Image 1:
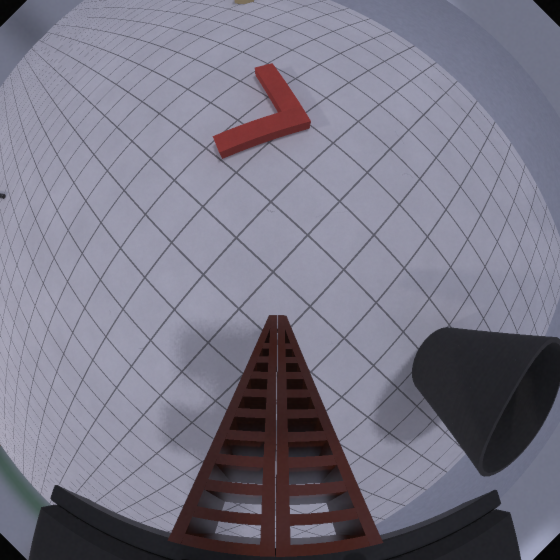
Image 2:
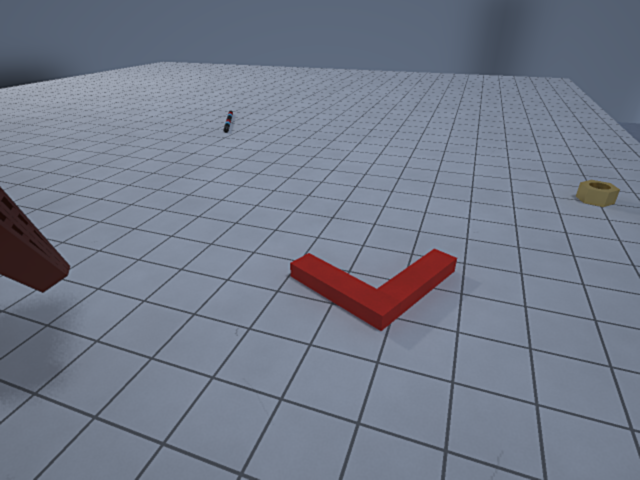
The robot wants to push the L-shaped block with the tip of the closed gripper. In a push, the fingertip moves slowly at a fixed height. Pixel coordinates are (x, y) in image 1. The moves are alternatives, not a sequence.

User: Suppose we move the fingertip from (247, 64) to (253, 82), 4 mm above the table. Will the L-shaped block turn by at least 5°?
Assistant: No

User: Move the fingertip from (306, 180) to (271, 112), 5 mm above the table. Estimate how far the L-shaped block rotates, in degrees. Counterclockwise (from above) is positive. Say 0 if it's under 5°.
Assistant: 0

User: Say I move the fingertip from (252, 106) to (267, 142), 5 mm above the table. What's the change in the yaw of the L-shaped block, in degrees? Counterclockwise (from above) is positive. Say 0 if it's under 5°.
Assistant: 16

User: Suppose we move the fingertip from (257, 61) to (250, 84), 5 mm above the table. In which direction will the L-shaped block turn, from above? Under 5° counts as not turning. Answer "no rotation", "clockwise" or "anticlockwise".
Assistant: anticlockwise

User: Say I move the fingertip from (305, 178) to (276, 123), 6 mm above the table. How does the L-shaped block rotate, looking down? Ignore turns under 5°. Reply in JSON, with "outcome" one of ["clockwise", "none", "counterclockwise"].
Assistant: {"outcome": "none"}

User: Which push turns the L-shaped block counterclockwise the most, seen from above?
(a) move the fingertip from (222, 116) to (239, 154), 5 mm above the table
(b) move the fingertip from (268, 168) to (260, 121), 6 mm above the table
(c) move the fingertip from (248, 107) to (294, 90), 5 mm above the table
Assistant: (a)
